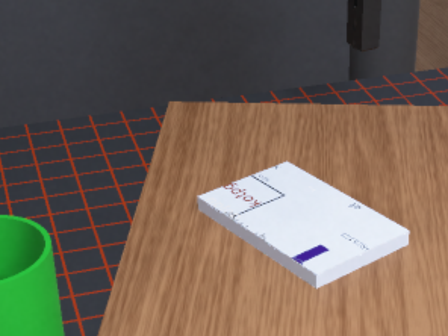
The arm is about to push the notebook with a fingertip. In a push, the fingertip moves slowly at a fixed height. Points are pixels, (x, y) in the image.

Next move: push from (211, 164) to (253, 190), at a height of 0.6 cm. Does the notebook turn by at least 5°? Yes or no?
No
